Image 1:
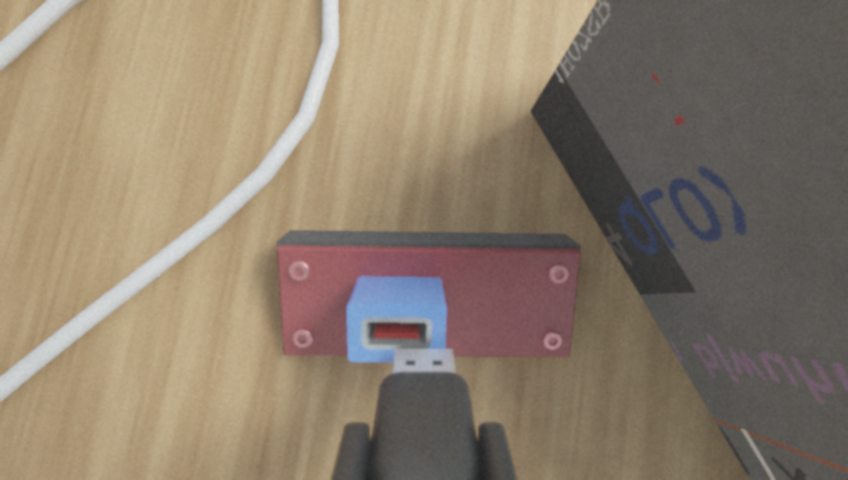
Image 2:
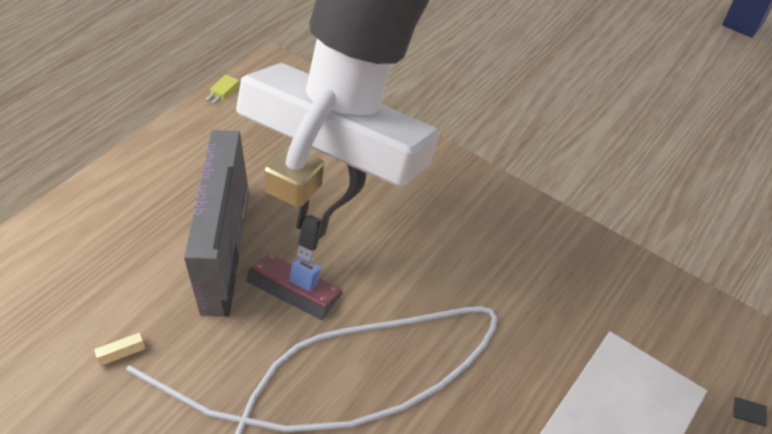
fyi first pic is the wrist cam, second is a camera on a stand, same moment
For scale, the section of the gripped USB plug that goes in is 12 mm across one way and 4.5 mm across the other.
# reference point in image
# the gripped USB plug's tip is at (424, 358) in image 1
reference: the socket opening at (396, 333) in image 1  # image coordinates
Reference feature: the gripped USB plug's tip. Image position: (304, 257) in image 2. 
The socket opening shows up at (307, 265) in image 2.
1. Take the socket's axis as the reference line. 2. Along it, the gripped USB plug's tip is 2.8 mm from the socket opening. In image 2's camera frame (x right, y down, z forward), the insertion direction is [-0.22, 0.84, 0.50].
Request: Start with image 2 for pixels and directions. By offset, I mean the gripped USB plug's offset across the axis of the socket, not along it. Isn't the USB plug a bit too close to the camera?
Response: No
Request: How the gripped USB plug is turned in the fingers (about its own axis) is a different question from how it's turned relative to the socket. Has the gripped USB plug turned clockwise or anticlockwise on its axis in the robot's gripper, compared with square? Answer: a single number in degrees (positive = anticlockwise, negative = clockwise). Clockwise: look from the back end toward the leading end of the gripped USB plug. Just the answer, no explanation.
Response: 0
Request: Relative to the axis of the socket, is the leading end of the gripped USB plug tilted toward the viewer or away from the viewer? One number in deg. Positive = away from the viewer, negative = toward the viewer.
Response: -1
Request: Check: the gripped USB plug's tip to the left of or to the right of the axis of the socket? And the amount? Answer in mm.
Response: Left, 4 mm
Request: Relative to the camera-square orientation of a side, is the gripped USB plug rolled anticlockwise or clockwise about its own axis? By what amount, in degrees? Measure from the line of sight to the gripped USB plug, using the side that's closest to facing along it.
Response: Unclear from this view: somewhere between 36° clockwise and 7° clockwise. A closer look or another angle would help.
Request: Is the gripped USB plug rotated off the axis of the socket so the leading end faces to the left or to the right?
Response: Left
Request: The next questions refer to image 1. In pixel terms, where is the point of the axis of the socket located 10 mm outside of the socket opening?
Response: (394, 356)
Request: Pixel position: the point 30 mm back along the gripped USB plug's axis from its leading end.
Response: (424, 466)
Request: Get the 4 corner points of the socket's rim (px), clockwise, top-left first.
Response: (366, 321), (426, 322), (426, 345), (366, 344)
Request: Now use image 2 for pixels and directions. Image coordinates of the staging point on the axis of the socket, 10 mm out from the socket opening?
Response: (309, 255)
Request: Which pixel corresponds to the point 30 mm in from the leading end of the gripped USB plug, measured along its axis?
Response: (311, 227)
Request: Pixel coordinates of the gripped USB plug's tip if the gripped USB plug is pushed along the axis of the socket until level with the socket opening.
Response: (303, 260)
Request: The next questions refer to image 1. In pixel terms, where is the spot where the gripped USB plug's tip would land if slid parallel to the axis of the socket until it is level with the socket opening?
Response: (423, 351)
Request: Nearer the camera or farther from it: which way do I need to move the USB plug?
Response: Nearer the camera.
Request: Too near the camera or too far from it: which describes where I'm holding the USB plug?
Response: Too far from it.
